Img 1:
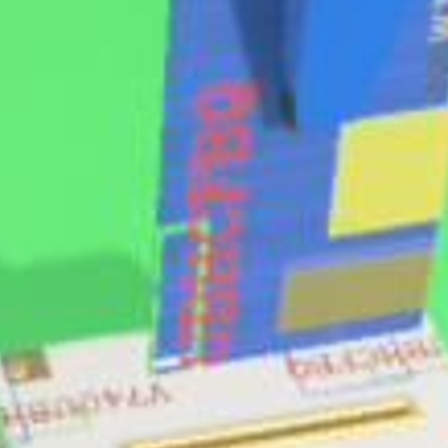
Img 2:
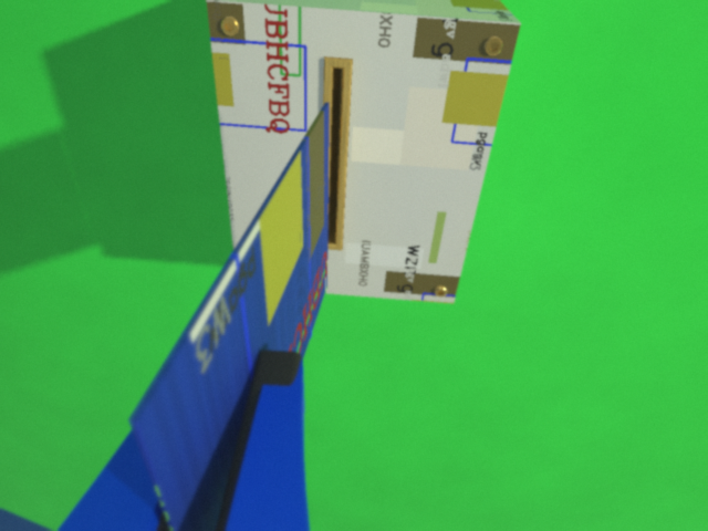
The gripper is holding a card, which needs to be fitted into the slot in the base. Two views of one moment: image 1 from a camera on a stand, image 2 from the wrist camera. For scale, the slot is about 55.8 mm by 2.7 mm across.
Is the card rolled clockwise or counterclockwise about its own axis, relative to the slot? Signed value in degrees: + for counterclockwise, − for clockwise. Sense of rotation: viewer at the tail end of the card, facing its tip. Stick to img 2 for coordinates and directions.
1
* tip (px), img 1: (285, 352)
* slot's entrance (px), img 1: (273, 430)
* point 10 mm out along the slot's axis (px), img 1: (279, 396)
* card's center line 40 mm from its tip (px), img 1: (305, 177)
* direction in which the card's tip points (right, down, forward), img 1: [0.01, 0.76, 0.65]
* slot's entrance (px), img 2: (334, 166)
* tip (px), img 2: (326, 206)
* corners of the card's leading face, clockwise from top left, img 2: (325, 107), (329, 108), (327, 283), (324, 282)
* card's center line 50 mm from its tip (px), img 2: (269, 345)
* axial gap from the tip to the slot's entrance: 22.1 mm
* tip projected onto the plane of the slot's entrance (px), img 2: (334, 167)
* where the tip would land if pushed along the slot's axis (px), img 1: (272, 430)
